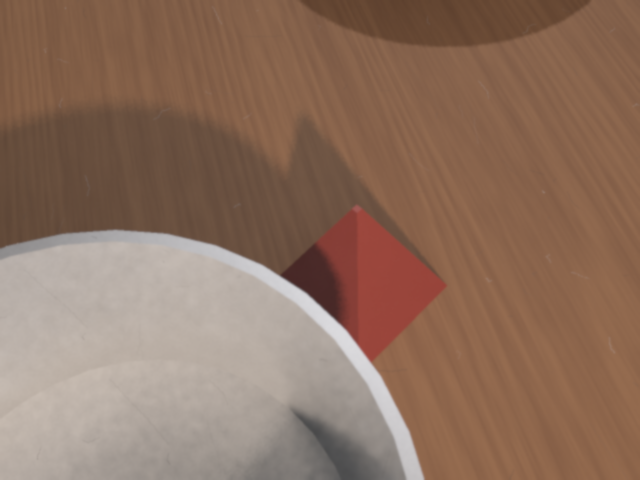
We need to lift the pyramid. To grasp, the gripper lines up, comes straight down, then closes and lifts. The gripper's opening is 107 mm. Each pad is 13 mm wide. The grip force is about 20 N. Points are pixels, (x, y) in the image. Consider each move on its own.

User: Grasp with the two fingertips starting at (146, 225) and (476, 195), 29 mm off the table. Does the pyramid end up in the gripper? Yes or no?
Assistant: No

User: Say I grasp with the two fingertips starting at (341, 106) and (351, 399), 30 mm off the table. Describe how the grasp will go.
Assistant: A finger hits the pan on the way in.
